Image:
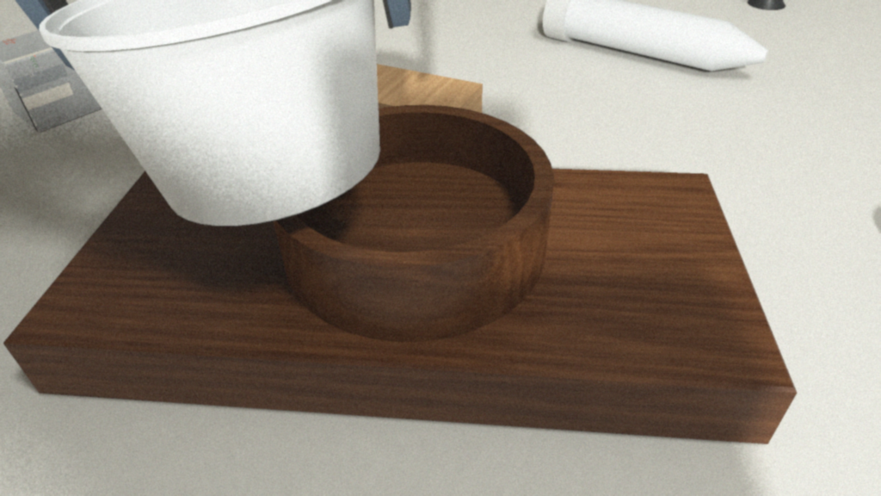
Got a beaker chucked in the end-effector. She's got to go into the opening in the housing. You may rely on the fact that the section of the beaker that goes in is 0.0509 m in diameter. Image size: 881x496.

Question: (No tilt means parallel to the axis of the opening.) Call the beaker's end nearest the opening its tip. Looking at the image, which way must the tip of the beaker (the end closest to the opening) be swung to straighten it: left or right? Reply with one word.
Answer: left
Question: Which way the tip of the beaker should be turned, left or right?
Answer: It should be turned to the left.
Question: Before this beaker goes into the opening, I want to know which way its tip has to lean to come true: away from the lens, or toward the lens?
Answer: Away from the lens
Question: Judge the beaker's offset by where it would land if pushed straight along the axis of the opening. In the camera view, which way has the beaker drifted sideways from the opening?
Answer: To the left
